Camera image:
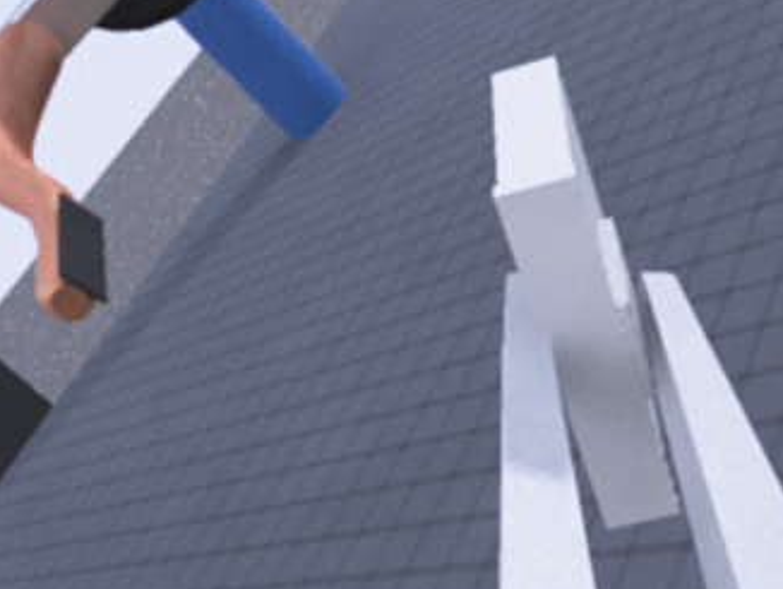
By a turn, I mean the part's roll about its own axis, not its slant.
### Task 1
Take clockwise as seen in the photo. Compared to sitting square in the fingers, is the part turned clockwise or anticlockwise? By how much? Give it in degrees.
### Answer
18.8° anticlockwise

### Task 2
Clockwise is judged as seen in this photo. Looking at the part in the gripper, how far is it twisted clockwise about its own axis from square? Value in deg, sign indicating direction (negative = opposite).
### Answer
-18.8

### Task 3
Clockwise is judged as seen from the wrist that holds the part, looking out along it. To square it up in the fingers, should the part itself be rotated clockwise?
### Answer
Yes

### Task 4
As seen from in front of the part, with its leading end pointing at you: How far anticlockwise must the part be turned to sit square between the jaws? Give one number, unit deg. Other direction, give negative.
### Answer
18.8
